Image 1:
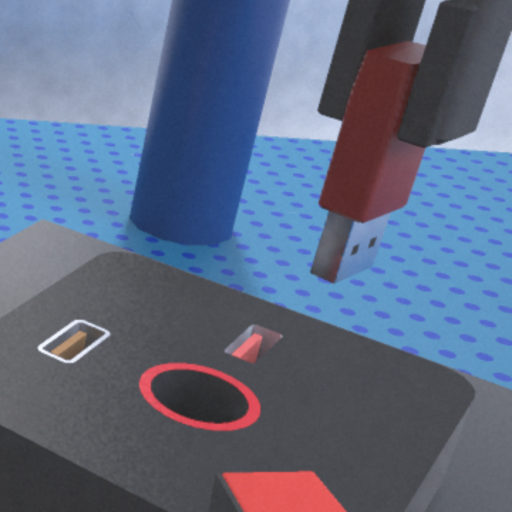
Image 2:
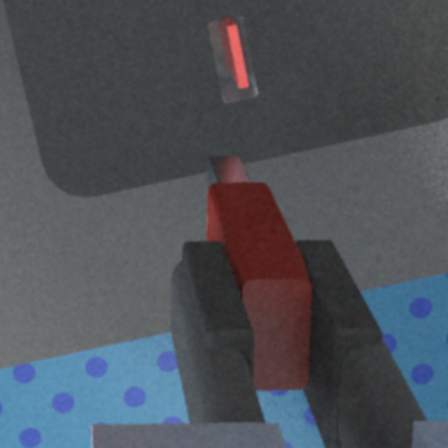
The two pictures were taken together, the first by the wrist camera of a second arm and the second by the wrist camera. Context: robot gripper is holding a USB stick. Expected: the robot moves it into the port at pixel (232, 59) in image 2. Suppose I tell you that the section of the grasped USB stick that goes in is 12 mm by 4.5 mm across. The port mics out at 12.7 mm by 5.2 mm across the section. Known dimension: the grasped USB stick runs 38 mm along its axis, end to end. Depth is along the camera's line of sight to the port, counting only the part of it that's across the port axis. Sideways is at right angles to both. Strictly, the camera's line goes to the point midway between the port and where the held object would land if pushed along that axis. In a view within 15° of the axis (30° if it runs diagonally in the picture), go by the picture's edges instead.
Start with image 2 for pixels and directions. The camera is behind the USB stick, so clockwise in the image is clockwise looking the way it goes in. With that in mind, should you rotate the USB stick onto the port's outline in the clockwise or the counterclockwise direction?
Rotate it in the counterclockwise direction.
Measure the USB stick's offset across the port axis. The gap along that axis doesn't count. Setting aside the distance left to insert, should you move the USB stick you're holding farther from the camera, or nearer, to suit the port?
Nearer
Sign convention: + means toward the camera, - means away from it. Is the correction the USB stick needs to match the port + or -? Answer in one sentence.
The correction is +.
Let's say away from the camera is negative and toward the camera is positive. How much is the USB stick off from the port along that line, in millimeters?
-13.7 mm
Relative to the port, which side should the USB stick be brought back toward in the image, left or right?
Right
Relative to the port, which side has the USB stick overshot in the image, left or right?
Left
